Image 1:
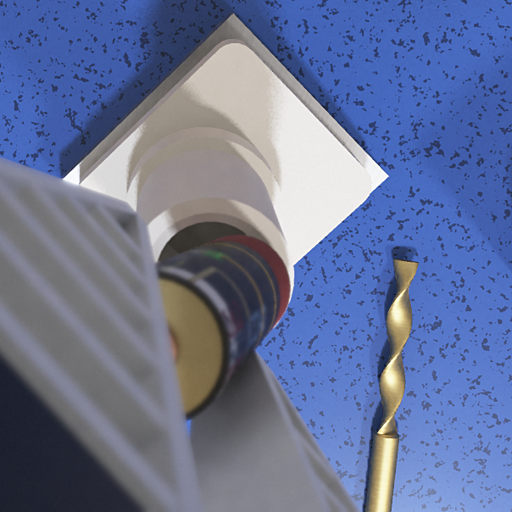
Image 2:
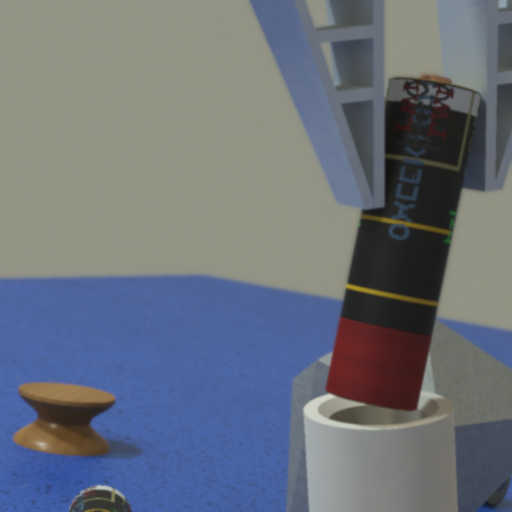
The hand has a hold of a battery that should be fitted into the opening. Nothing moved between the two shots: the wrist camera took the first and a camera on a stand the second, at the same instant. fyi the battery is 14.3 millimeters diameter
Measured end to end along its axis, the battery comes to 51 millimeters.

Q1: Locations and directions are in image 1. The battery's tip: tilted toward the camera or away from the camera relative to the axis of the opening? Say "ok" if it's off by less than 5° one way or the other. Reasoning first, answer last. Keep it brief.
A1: Tip at [238, 286]
30 mm back along its center line: [195, 317]
If it were straight, that would be at [255, 376]
The difference has a component of 61.8 px toward the camera
At about 8.58 px/mm, that's 61.8 / 8.58 = 7.2 mm
Its rear end leans asin(7.2 / 30) = 14° that way, so its tip points away from the camera
=> Away
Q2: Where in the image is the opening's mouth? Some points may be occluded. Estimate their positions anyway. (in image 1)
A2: [210, 278]
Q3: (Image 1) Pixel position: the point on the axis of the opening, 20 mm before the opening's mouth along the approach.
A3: [216, 331]
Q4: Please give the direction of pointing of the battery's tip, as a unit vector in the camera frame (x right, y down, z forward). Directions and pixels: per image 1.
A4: [0.23, -0.02, 0.97]
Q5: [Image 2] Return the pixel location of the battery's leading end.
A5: [370, 401]
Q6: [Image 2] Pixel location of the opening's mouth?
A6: [377, 407]
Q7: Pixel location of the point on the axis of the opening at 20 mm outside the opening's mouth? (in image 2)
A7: [371, 283]
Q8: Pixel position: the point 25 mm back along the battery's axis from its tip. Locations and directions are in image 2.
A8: [402, 243]
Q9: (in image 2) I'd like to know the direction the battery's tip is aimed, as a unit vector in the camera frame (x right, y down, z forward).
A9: [-0.19, 0.98, 0.03]
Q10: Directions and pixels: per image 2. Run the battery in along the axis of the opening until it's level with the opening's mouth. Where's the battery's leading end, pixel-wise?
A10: [371, 414]
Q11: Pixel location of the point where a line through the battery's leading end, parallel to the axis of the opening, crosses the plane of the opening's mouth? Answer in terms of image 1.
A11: [237, 281]
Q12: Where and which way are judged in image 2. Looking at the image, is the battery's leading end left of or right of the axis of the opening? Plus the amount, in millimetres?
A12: Left, 1.1 mm
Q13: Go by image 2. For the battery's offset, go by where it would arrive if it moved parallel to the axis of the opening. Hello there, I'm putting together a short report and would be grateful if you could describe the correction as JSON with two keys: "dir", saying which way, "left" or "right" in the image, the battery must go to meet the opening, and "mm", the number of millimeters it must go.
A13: {"dir": "right", "mm": 1.1}
